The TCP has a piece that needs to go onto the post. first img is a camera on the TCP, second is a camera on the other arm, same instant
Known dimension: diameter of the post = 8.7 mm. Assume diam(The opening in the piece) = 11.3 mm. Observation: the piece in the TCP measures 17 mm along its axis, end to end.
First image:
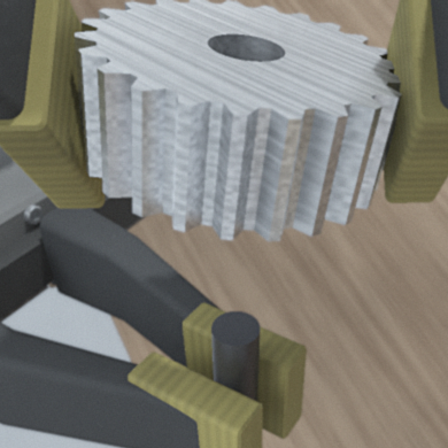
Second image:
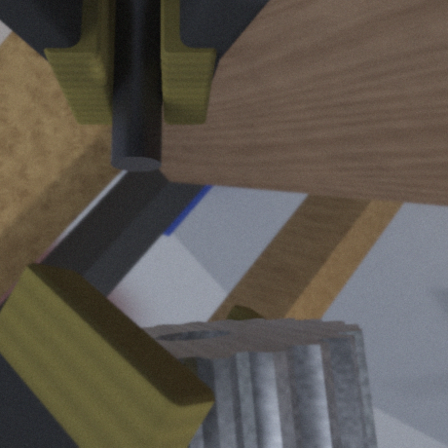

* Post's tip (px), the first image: [235, 327]
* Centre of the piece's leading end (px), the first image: [234, 156]
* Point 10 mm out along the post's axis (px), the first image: [235, 286]
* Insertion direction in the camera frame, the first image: [-0.04, 0.75, 0.66]
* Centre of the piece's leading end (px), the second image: [192, 335]
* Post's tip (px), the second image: [136, 164]
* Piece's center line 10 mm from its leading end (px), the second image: [198, 406]
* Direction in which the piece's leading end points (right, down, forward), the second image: [-0.08, -0.99, 0.15]
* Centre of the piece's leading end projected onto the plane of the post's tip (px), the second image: [192, 153]
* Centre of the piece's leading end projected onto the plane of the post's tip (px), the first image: [235, 286]

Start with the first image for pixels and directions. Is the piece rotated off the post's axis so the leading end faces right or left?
Left

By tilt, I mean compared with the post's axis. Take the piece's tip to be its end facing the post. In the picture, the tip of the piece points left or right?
left

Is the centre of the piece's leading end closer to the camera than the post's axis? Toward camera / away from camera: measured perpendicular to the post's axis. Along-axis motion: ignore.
No

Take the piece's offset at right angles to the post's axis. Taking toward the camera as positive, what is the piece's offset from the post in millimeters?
-11.3 mm

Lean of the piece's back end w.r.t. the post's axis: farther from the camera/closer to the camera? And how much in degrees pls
2° farther

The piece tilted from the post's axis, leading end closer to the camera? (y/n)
Yes
